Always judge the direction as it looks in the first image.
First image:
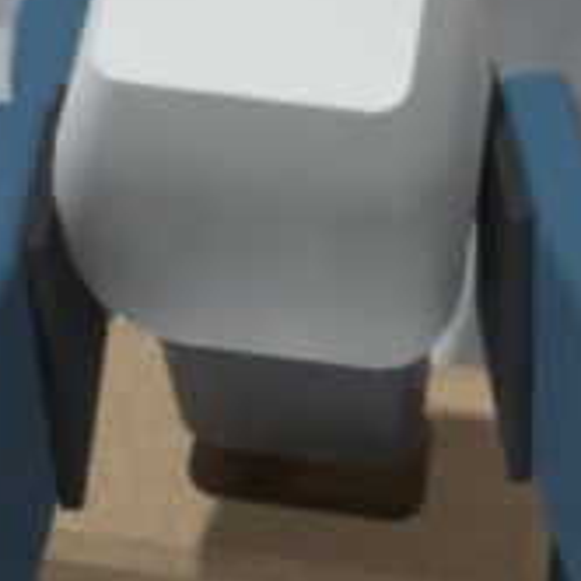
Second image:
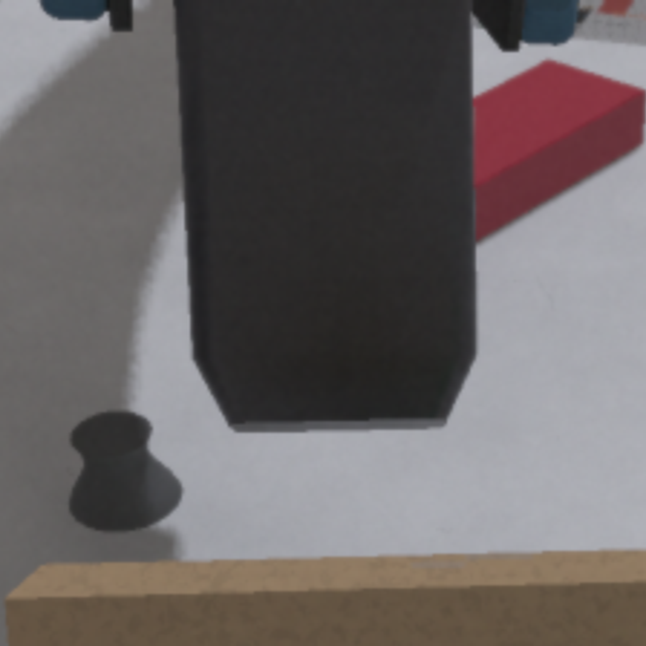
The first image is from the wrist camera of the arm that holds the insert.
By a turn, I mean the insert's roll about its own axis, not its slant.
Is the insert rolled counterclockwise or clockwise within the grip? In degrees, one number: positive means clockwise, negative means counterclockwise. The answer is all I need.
12
